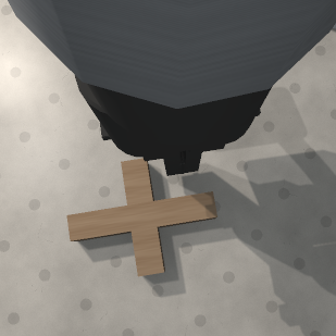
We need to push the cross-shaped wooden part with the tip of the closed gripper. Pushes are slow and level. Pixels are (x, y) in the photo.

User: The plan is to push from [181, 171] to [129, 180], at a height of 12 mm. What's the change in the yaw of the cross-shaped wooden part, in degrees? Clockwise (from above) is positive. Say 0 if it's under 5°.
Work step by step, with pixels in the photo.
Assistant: In the photo, it goes mostly left.
The center of mass is at [143, 217].
The push's line passes above the center of mass.
Pushing left, above the center of mass, turns it counterclockwise.
Answer: -29
